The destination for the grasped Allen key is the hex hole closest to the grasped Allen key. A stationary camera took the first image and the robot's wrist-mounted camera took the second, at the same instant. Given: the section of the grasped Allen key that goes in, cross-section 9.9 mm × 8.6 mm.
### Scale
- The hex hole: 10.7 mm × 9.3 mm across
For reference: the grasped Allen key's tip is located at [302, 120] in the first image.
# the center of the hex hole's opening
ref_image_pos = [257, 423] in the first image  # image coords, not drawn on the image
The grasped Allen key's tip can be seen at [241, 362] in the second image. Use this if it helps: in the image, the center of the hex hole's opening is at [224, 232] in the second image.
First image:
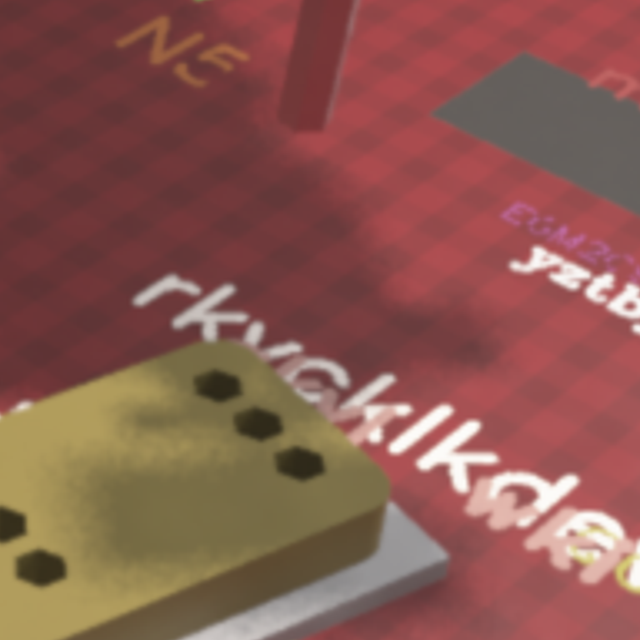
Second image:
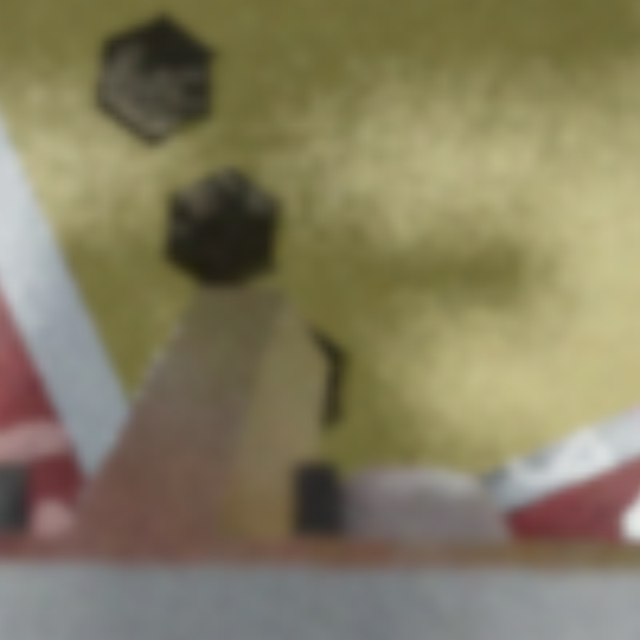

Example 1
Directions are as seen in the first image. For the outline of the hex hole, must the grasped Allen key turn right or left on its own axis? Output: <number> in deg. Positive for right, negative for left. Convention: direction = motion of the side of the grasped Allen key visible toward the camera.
24

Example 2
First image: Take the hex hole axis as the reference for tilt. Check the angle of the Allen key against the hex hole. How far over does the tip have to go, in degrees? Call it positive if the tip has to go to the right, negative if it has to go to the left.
+4°

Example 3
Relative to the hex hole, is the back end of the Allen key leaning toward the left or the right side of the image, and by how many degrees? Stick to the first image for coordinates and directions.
Toward the right side, 4 degrees
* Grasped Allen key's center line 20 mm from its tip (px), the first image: [325, 22]
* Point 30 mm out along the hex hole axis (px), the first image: [275, 299]
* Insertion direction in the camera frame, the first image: [0.00, 0.77, 0.64]
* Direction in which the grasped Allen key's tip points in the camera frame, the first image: [-0.07, 0.75, 0.65]
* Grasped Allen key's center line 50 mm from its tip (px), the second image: [185, 524]
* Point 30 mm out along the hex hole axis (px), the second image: [231, 285]
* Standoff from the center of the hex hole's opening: 70.0 mm
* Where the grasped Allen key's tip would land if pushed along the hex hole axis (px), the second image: [222, 217]
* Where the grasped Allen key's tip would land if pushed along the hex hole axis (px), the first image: [259, 427]

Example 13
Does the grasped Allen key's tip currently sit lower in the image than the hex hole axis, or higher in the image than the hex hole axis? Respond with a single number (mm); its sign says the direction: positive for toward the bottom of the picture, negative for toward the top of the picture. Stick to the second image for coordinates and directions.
-1.2

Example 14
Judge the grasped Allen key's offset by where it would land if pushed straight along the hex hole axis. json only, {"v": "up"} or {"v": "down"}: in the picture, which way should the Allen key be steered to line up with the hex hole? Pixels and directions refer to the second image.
{"v": "down"}
